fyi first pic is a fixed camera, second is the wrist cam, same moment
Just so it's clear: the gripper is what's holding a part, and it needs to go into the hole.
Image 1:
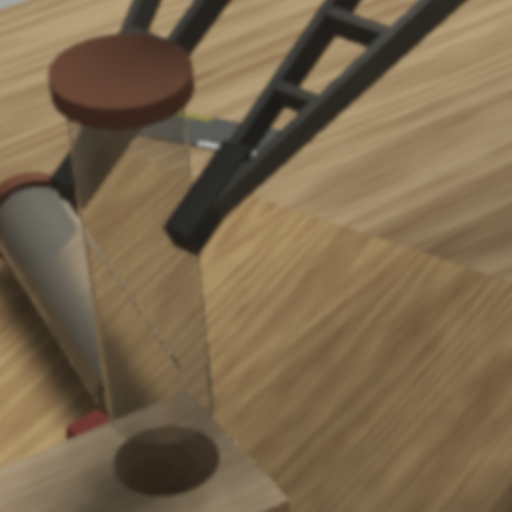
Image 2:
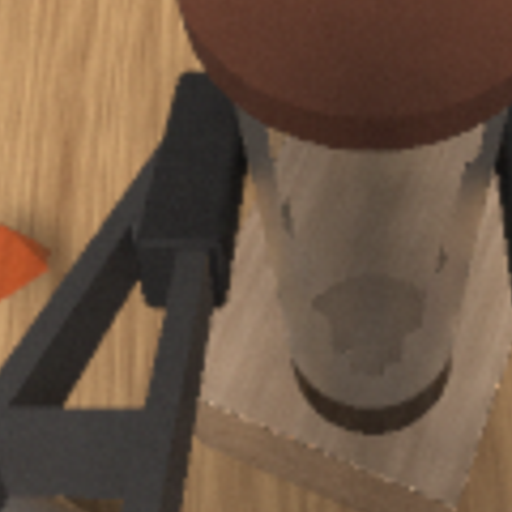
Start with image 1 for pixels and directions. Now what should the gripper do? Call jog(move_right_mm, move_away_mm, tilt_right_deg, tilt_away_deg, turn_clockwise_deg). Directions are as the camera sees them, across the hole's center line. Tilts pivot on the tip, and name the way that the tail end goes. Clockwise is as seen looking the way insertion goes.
jog(-0.4, 0.2, 0, 0, 0)
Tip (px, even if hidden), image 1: (162, 413)
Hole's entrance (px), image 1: (166, 460)
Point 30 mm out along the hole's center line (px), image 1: (156, 378)
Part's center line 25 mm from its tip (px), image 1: (153, 342)
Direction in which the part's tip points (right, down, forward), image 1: [-0.02, 0.74, 0.67]
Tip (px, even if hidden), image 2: (370, 324)
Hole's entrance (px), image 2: (372, 351)
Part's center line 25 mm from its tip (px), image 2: (370, 274)
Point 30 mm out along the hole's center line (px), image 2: (373, 299)
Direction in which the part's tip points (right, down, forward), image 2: [-0.01, 0.50, 0.87]
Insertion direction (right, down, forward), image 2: [-0.01, 0.50, 0.87]
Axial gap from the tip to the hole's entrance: 17.5 mm
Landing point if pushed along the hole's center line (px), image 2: (370, 352)
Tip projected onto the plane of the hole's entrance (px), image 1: (167, 460)
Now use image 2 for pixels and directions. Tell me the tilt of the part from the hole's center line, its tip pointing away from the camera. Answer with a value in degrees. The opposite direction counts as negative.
0
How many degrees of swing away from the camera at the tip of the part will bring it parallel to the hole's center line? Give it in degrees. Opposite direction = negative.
0
